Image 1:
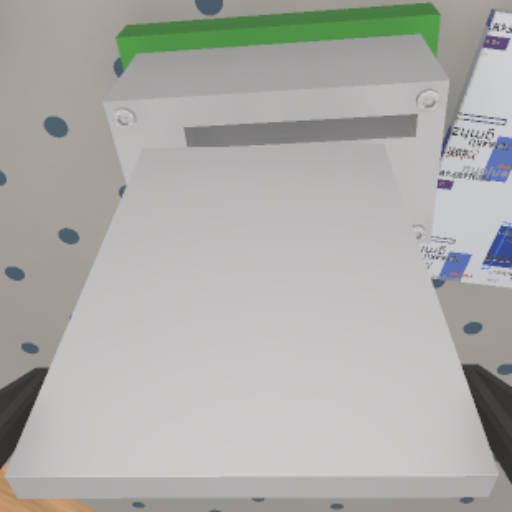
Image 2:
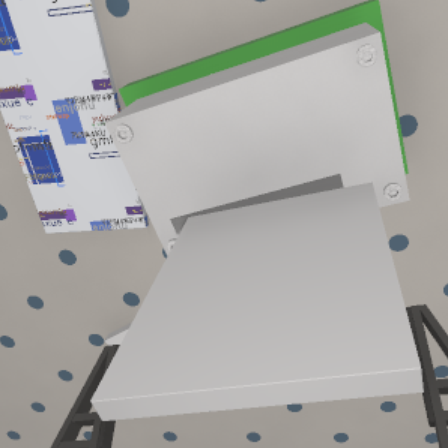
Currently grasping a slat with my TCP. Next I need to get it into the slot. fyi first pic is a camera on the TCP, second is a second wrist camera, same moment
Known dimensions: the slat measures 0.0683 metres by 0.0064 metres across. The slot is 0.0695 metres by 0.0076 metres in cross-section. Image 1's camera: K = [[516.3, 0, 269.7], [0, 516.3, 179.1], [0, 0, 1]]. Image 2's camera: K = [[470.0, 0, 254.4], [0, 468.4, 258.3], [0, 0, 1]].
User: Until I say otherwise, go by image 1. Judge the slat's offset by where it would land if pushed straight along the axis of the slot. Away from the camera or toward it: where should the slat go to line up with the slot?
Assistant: Toward it

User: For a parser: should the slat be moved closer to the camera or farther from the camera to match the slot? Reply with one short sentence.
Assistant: It should be moved closer to the camera.

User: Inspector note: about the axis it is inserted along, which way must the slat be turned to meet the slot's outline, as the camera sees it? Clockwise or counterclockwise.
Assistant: counterclockwise

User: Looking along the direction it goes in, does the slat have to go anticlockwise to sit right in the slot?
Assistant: Yes

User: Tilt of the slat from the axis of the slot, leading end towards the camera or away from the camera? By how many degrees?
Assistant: Away, 0.2 deg

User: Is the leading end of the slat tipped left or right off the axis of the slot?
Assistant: Left

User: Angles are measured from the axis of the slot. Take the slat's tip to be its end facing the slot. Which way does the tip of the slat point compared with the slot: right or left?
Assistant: Left
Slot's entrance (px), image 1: (299, 132)
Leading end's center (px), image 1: (263, 155)
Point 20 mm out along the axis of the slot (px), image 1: (299, 168)
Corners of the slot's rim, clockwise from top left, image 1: (183, 127), (417, 113), (415, 136), (187, 149)
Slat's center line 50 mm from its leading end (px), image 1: (258, 281)
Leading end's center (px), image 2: (278, 208)
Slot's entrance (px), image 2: (254, 205)
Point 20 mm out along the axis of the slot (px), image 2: (249, 229)
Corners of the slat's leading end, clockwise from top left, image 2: (188, 217), (372, 181), (374, 198), (193, 231)
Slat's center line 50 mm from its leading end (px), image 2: (265, 285)
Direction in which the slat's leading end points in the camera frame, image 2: [0.11, -0.52, 0.85]
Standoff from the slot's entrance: 10.7 mm
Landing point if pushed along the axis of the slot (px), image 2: (279, 196)
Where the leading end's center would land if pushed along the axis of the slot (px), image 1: (264, 137)
